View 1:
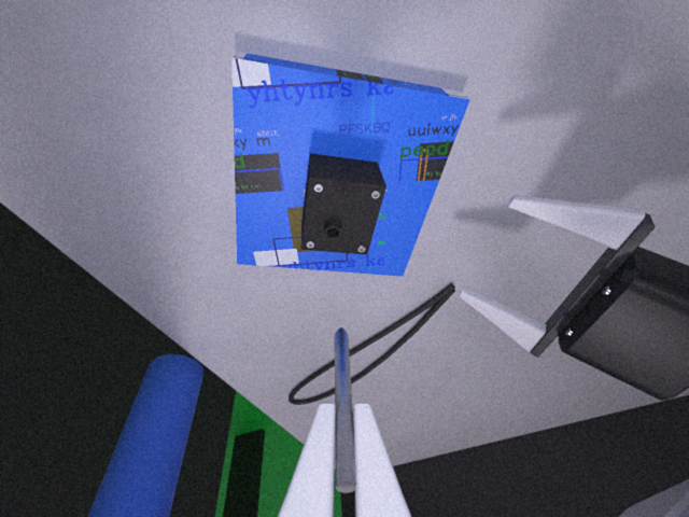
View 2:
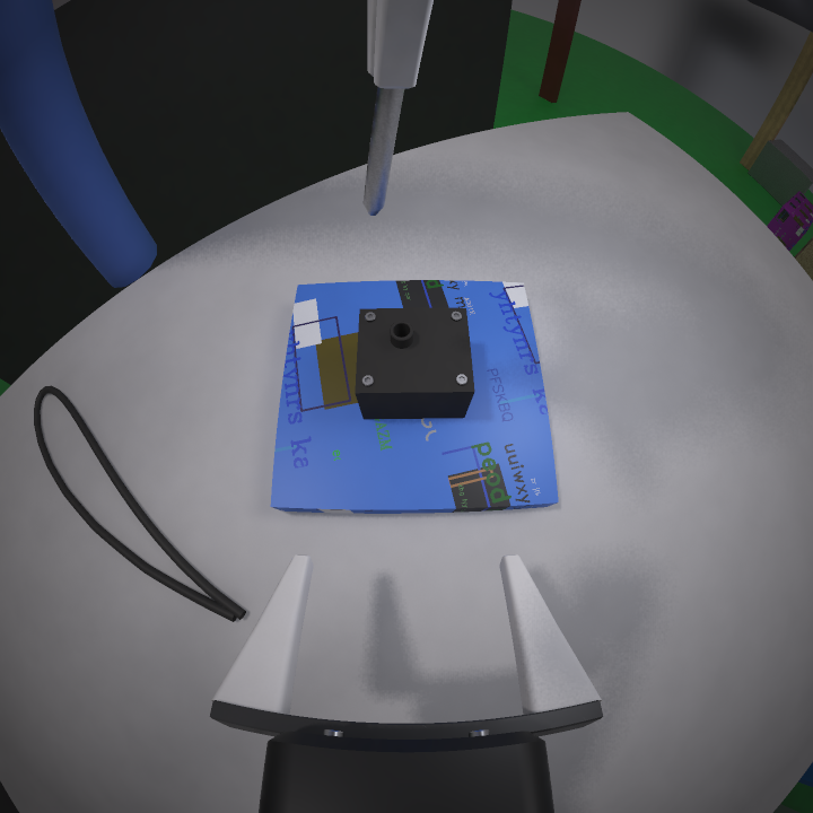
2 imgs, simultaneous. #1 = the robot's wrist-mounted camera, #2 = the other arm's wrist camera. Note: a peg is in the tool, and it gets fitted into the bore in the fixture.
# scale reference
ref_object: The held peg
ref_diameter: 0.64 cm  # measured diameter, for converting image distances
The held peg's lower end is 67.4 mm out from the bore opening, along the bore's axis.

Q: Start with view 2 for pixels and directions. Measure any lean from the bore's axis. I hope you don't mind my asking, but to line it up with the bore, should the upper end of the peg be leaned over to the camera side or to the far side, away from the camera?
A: Camera side

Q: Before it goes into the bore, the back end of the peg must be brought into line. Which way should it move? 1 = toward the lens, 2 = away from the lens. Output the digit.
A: 1

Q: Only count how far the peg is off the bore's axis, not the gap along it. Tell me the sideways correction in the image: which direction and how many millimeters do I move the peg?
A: Right, 7.7 mm

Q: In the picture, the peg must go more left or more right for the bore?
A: More right

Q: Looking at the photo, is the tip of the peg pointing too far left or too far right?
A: It's pointing too far left.

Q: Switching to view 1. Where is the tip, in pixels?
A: (341, 329)

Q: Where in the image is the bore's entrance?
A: (333, 233)

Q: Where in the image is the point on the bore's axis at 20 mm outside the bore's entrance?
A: (335, 254)

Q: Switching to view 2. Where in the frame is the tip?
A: (372, 213)

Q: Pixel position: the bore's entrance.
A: (401, 329)

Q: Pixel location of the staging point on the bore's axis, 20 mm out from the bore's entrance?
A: (400, 302)

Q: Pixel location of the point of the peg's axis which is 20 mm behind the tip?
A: (380, 156)

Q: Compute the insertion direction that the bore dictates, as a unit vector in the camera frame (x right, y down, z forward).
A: [0.00, 0.37, 0.93]

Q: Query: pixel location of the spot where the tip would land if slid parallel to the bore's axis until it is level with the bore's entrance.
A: (384, 332)

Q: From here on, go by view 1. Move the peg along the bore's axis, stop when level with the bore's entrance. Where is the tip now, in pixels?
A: (332, 243)

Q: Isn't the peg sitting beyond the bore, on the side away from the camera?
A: Yes

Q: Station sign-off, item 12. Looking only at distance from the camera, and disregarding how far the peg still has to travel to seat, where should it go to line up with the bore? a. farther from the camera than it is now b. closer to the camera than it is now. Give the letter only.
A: b
